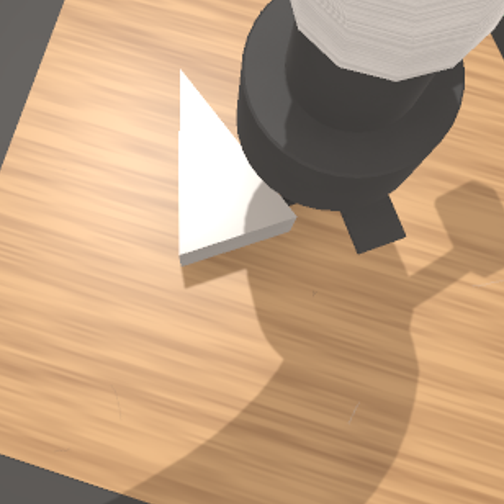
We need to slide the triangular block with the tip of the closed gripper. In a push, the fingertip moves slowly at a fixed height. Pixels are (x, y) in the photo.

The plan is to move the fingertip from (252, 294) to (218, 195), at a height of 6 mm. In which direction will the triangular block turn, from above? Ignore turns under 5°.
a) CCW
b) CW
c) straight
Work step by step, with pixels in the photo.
In the photo, it goes mostly up.
The center of mass is at (217, 187). Projected to the push's height, it's at (217, 193).
The push's line passes through the center of mass.
Pushing up, through the center of mass, slides it with almost no turn.
Answer: c
